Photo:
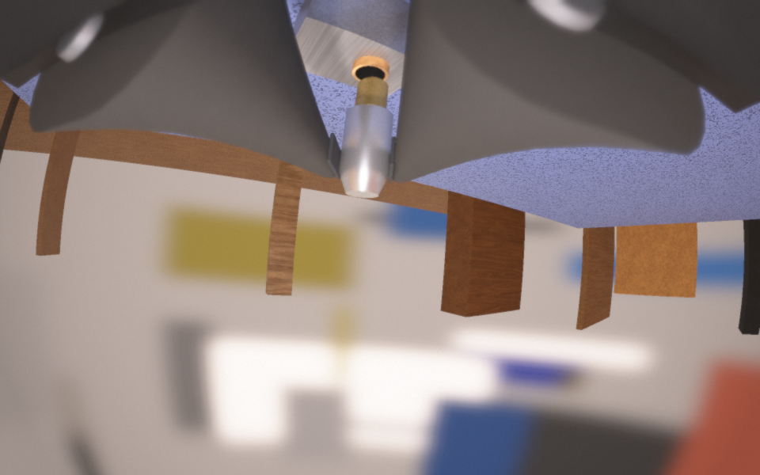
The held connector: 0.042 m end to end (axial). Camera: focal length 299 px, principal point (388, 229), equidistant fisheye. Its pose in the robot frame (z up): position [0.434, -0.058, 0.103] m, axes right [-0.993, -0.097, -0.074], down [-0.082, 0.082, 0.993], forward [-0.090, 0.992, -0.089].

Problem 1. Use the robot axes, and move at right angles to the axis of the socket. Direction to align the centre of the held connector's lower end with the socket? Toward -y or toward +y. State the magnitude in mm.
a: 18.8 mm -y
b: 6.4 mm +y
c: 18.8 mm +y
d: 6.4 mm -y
b
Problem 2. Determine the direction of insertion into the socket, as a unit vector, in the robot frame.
[0.00, 0.00, -1.00]
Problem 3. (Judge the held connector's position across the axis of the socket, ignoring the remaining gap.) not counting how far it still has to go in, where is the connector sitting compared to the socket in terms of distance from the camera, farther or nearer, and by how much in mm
nearer, 6.4 mm
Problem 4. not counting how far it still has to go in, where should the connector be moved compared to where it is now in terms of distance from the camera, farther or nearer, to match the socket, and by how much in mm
farther, 6.4 mm
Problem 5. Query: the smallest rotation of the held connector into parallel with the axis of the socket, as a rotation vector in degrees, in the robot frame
[0, 0, 0]
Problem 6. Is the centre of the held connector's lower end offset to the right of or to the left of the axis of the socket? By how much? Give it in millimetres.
Right, 1.6 mm
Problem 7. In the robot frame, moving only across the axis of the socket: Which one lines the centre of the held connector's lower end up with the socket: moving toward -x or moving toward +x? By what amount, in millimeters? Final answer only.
+x, 1.7 mm
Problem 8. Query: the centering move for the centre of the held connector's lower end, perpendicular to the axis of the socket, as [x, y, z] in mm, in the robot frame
[1.7, 6.4, 0.0]
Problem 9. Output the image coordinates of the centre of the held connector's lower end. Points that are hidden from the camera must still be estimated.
(373, 82)
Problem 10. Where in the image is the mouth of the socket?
(370, 74)
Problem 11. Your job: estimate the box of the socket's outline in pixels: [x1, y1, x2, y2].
[355, 65, 385, 82]
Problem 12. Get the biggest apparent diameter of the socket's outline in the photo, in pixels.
30 px
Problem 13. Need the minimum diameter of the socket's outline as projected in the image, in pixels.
16 px
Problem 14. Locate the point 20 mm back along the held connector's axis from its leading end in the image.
(368, 131)
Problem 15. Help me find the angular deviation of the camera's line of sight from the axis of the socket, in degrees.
55.5°
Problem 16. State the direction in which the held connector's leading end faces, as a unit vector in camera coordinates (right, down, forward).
[0.07, -0.99, 0.09]
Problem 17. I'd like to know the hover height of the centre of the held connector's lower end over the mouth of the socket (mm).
7.8 mm
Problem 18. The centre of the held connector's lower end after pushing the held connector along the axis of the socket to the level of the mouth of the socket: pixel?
(375, 65)
